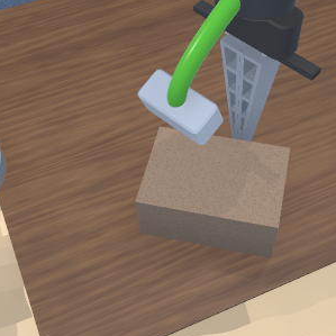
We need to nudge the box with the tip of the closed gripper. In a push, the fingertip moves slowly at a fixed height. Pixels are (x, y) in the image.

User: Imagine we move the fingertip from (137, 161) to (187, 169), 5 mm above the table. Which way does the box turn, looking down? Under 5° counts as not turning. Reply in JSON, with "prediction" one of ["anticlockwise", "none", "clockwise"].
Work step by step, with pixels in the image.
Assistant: In the image, it goes mostly right.
The center of mass is at (214, 191). Projected to the push's height, it's at (213, 204).
The push's line passes above the center of mass.
Pushing right, above the center of mass, turns it clockwise.
Answer: {"prediction": "clockwise"}
